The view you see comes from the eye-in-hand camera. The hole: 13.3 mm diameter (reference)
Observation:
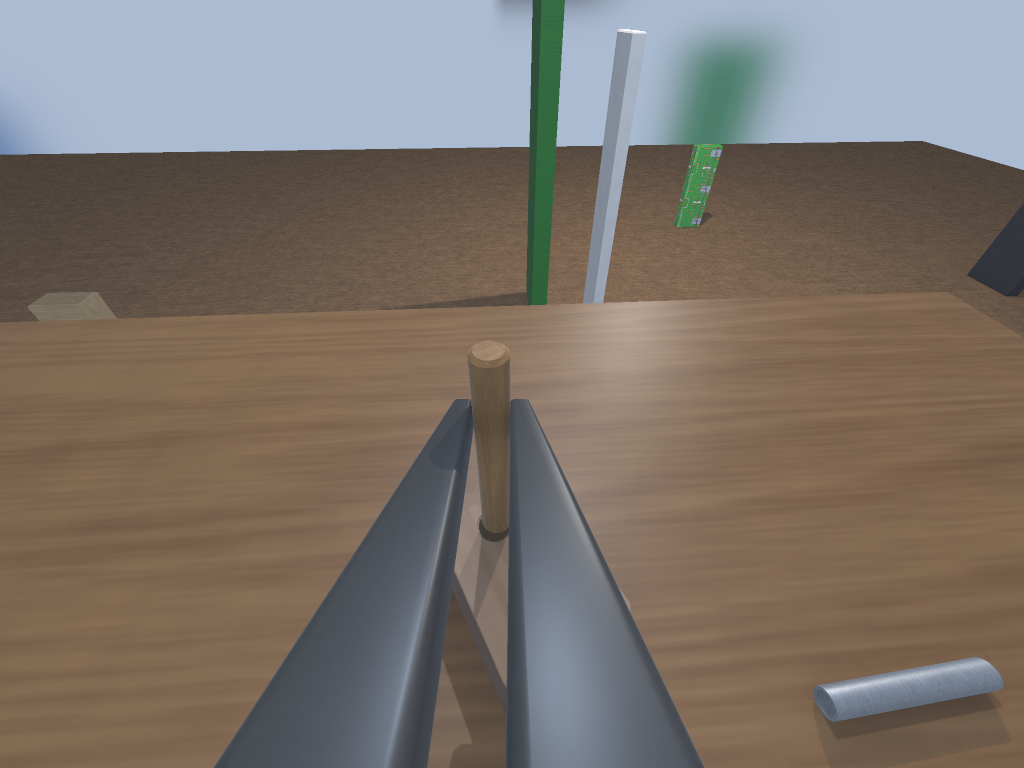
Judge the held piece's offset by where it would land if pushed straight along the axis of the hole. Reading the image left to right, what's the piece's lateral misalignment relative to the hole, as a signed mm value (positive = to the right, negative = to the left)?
+1 mm
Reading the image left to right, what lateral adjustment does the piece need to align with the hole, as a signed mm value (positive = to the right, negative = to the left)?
-1 mm
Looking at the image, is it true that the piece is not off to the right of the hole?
No
